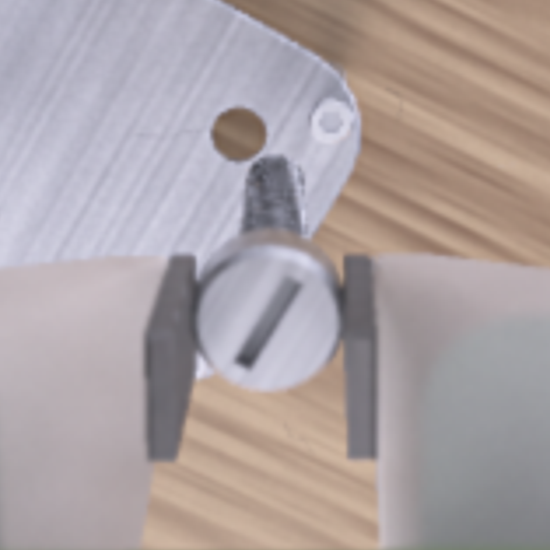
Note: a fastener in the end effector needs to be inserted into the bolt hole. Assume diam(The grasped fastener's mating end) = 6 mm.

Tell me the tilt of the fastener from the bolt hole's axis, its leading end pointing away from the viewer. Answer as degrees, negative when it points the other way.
-1

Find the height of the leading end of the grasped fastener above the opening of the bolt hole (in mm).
20.8

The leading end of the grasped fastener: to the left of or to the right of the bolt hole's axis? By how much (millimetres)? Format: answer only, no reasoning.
4.6 mm right

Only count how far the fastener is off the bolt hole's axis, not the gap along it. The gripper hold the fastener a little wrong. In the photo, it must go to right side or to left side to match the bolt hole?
Left side

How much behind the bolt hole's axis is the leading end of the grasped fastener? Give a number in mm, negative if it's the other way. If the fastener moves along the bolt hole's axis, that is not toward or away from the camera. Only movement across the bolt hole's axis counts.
-1.7

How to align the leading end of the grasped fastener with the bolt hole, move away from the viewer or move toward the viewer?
away

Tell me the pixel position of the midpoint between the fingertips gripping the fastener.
(270, 309)

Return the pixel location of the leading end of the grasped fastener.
(275, 181)

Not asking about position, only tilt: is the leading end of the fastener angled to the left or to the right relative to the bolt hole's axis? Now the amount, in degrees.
1° left

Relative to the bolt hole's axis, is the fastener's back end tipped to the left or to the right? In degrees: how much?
1° right

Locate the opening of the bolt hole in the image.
(238, 134)

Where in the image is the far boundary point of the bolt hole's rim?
(234, 161)

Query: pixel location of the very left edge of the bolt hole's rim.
(210, 130)

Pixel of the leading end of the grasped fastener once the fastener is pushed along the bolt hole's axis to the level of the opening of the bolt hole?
(280, 127)

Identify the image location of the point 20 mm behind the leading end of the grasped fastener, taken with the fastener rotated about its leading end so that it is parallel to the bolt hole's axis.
(268, 253)
